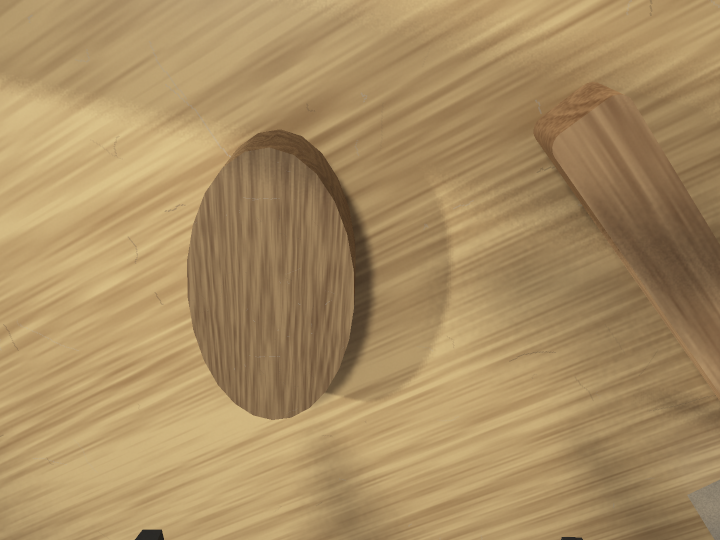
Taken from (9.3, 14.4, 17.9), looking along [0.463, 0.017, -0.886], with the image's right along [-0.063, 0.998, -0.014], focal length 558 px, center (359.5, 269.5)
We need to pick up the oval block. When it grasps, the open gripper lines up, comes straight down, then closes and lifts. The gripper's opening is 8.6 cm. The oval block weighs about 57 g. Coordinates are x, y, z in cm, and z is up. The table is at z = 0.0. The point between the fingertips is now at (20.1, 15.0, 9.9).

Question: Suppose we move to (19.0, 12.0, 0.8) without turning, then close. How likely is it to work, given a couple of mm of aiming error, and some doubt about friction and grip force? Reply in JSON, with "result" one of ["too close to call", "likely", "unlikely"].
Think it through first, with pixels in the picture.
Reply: Open fingertips: (158, 282) and (403, 285)
Their height above the table: 0.8 cm
Way in: clear.
The fingers overlap it by 1.4 cm from their tips.
Width at the pads: 5.4 cm
Once gripped, the pads press on it head-on.
Weight: about 57 g
Center of mass: (275, 285), 0.2 cm horizontally from the middle of where it's gripped
The pads can hold that.
Answer: {"result": "likely"}

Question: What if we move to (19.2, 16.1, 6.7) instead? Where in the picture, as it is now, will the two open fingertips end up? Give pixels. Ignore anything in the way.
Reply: (240, 409) and (570, 414)
